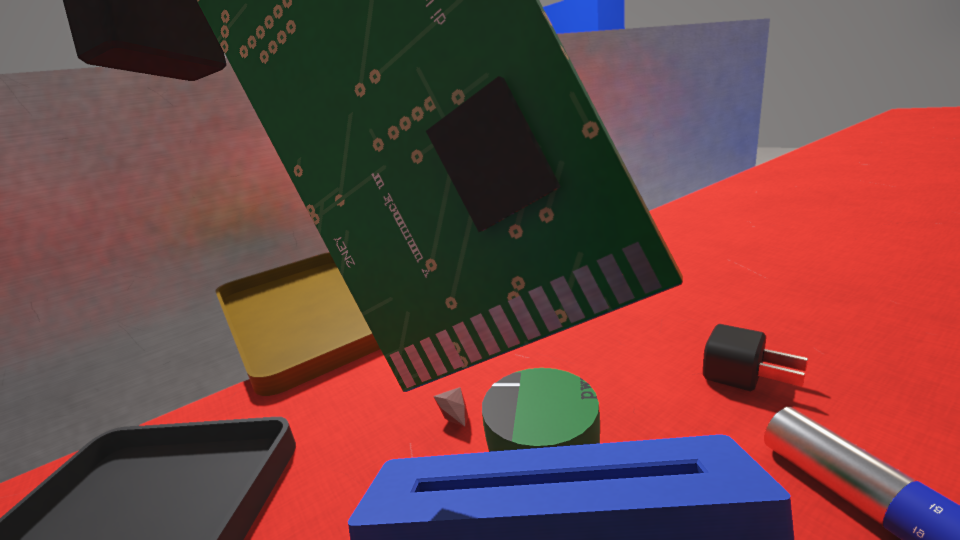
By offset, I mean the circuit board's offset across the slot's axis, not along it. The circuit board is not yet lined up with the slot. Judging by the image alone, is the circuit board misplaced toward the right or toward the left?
Toward the left
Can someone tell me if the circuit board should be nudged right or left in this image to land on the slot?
It should be nudged right.
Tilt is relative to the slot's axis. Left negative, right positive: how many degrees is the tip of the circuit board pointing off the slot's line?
21°
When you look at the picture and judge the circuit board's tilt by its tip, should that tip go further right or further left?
The tip should go further left.
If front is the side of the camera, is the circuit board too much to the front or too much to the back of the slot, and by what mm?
Too much to the front, 5.6 mm.
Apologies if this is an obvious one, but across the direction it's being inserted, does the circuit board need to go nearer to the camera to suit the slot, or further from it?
further
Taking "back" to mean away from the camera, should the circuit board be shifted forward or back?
back
